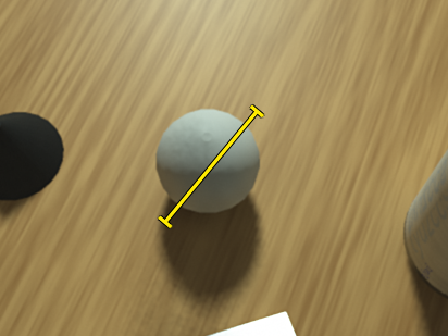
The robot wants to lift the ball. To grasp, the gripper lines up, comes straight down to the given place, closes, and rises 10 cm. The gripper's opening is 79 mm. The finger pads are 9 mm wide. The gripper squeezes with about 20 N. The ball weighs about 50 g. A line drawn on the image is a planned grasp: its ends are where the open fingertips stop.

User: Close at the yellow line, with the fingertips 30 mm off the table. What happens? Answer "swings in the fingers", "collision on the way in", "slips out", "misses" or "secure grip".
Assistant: secure grip
